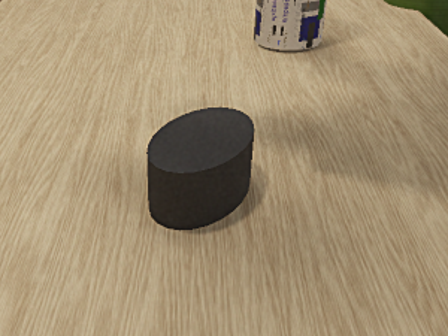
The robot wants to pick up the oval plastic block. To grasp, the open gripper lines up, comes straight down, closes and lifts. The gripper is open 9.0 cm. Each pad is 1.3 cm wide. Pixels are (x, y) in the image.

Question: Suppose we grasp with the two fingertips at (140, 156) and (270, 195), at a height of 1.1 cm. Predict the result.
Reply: It's held firmly, and lifts cleanly.
